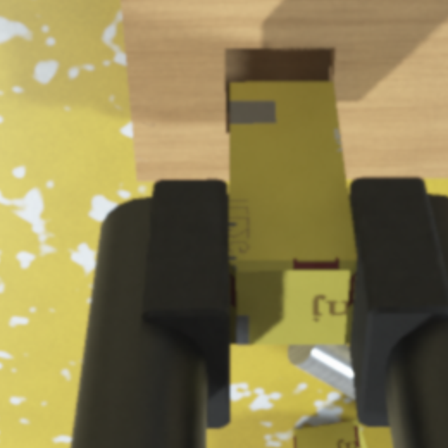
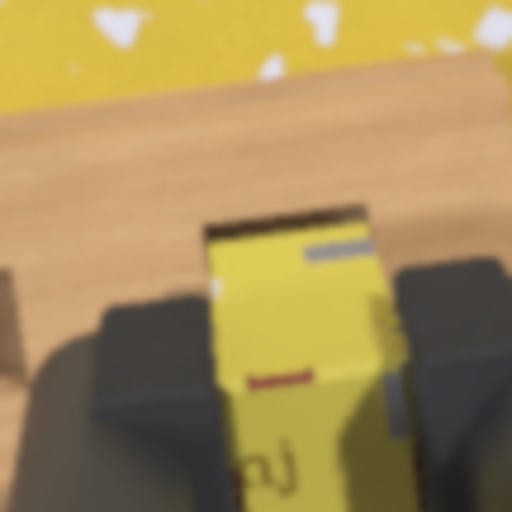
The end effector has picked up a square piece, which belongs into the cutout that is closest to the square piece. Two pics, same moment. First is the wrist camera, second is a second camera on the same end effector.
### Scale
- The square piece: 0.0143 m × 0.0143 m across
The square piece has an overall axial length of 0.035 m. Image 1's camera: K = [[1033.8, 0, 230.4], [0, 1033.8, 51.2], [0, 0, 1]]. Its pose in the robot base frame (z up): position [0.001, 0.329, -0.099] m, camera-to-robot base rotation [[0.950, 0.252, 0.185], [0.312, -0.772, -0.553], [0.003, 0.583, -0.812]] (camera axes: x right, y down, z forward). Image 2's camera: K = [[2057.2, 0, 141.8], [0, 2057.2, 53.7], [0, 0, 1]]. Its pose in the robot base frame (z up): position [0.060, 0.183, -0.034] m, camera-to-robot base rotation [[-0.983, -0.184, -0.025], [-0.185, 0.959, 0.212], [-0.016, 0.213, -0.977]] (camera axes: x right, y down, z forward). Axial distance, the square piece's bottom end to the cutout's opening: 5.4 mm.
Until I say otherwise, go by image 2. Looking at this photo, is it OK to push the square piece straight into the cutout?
Not yet. Shift the square piece 1 mm further from the camera. Then slide it straight in.
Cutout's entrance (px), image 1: [279, 91]
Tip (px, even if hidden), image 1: [280, 118]
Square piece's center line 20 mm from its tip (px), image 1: [286, 218]
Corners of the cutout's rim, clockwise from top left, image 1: [224, 48], [335, 47], [330, 132], [226, 133]
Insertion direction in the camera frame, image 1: [0.00, -0.58, 0.81]
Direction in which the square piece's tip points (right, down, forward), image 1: [0.00, -0.58, 0.82]
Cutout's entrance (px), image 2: [294, 292]
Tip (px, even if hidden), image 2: [296, 305]
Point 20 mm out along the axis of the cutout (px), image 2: [308, 370]
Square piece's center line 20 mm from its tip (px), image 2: [312, 387]
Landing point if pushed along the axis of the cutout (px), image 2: [293, 286]
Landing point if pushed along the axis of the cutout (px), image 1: [279, 95]

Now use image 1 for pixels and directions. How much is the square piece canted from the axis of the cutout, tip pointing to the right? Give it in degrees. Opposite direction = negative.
0
